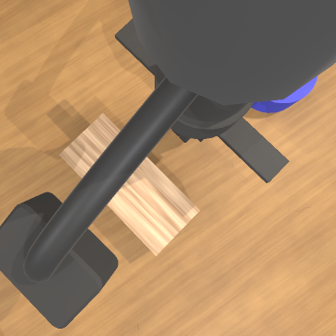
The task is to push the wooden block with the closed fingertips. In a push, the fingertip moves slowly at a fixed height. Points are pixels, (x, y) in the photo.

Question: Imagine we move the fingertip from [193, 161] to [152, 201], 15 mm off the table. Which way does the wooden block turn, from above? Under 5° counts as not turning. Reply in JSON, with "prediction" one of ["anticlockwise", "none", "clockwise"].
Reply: {"prediction": "clockwise"}
